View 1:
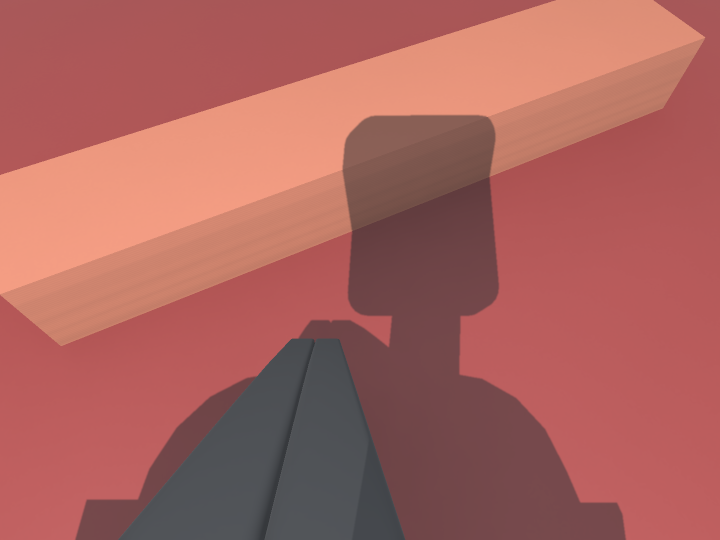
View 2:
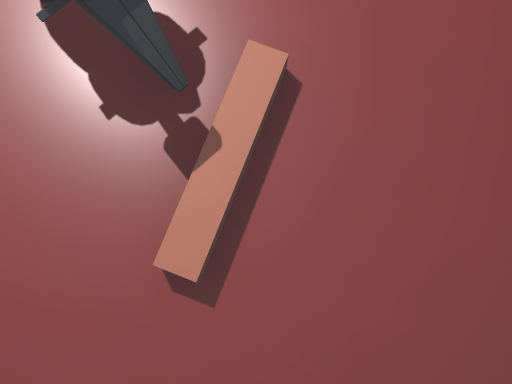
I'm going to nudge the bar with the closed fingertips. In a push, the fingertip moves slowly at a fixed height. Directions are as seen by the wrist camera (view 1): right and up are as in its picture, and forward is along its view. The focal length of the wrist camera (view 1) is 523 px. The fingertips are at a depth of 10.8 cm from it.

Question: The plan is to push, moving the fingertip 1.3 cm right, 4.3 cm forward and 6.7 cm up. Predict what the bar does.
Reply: It slides, and turns clockwise by about 15° (seen from above).

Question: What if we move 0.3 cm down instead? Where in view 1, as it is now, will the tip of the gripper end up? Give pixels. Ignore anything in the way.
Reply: (314, 387)

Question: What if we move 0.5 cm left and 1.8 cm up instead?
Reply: (294, 287)

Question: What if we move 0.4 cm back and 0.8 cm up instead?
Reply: (315, 337)

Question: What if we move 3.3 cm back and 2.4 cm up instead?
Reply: (294, 252)

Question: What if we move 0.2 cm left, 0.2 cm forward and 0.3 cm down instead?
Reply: (306, 382)
